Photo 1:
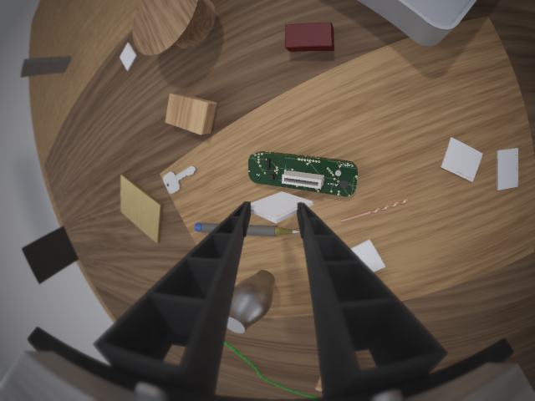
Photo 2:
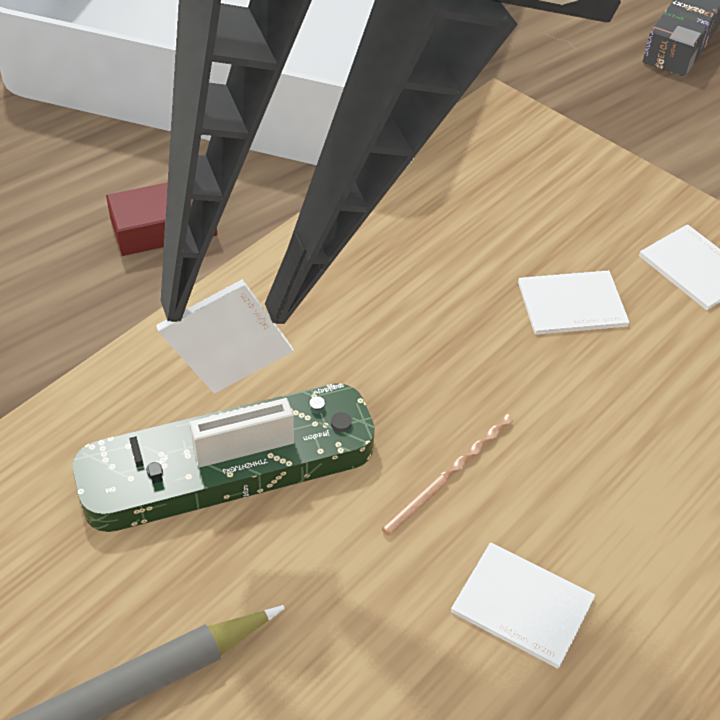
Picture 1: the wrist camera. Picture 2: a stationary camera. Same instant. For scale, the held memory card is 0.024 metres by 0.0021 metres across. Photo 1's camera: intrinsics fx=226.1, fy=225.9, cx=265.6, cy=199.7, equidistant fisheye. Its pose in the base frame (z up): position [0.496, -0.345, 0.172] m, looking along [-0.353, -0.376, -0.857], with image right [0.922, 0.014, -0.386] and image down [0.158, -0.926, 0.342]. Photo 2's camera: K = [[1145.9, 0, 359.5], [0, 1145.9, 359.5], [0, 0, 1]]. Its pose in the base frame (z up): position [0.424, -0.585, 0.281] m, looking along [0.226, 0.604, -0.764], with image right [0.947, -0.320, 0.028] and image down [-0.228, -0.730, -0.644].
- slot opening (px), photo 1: (301, 181)
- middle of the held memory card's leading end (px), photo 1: (296, 197)
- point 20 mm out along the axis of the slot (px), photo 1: (293, 190)
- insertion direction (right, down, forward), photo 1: [0.39, -0.34, 0.86]
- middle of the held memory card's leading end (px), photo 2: (253, 370)
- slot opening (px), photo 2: (241, 417)
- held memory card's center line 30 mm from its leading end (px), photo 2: (203, 309)
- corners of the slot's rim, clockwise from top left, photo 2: (197, 424), (282, 403), (285, 411), (199, 432)
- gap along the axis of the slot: 23.3 mm
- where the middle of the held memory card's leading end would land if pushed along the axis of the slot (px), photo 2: (256, 422)
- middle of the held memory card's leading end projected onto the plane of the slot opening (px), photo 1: (305, 186)
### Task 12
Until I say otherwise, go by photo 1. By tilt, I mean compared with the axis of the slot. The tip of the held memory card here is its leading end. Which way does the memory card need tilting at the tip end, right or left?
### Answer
Left
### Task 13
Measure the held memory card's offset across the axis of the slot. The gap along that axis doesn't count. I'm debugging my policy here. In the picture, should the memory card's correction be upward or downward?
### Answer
Upward
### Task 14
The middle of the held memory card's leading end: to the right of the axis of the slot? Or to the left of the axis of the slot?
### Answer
right
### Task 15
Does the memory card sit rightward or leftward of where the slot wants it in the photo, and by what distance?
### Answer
Rightward, 3.5 mm
